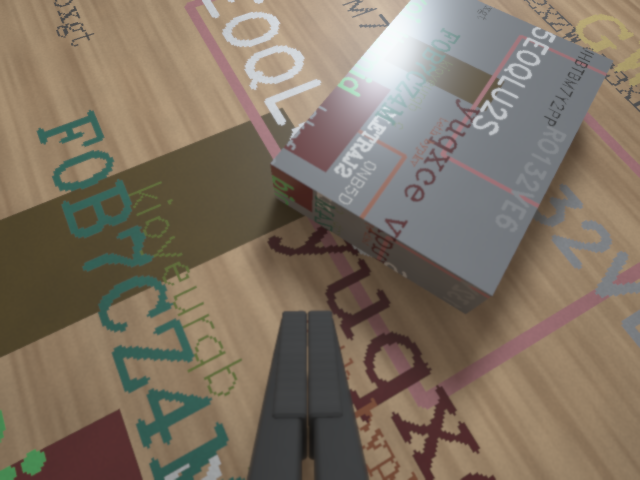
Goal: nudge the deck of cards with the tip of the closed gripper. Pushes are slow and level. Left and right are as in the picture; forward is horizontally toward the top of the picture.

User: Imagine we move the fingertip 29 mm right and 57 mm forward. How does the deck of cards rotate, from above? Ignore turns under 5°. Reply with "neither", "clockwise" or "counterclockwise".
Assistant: clockwise

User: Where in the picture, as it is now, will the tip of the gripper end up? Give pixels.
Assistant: (402, 146)

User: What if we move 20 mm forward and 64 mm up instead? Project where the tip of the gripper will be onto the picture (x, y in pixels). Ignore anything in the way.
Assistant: (308, 84)
